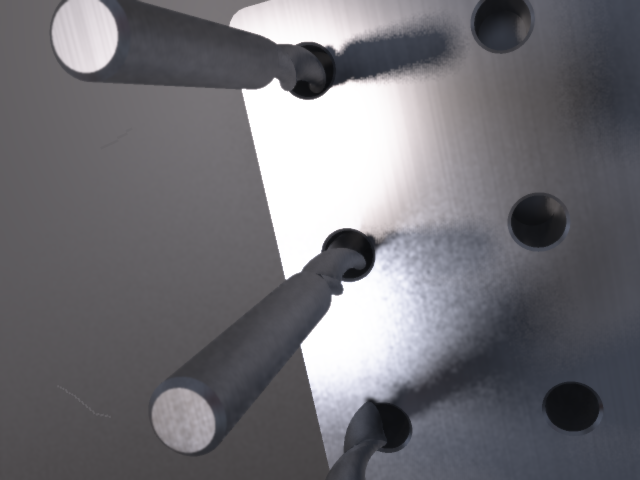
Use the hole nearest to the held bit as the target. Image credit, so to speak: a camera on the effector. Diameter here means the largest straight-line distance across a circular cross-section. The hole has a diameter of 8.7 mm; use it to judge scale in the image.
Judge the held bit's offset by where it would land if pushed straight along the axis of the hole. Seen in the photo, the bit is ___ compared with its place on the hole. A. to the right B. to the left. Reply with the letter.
B

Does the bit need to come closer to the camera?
No.

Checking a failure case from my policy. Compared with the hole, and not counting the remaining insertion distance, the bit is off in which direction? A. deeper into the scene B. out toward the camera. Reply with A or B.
B

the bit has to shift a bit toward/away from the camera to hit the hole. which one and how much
away, 1.1 mm
